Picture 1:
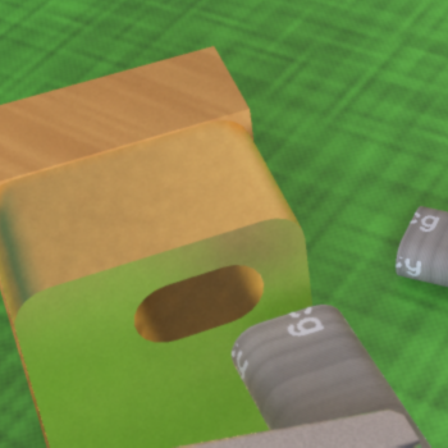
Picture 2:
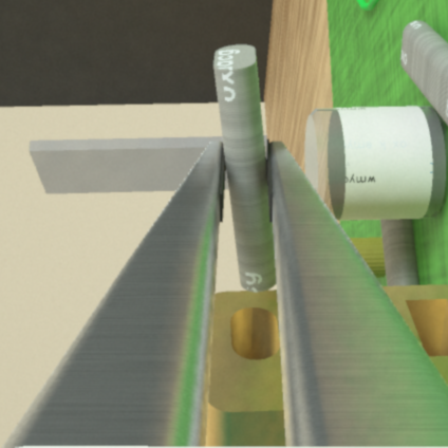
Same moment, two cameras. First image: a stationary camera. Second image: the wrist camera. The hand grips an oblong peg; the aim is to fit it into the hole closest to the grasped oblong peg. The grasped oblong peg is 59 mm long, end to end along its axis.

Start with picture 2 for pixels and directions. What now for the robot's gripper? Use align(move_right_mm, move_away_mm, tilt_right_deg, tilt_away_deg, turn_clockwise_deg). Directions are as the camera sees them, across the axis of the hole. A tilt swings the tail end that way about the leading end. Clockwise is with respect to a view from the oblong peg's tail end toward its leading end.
align(-0.8, -10.4, 6, -2, -3)
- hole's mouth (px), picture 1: [199, 304]
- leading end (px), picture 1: [288, 339]
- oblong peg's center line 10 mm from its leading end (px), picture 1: [313, 380]
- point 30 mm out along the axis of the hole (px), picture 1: [263, 446]
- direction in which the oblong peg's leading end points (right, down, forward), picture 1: [-0.41, -0.47, 0.78]
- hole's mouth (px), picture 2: [254, 332]
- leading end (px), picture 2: [258, 271]
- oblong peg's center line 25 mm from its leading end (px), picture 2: [249, 186]
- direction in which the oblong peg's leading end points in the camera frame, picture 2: [0.10, 0.92, 0.39]
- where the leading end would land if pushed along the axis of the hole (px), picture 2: [258, 307]
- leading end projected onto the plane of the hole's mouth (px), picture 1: [264, 290]
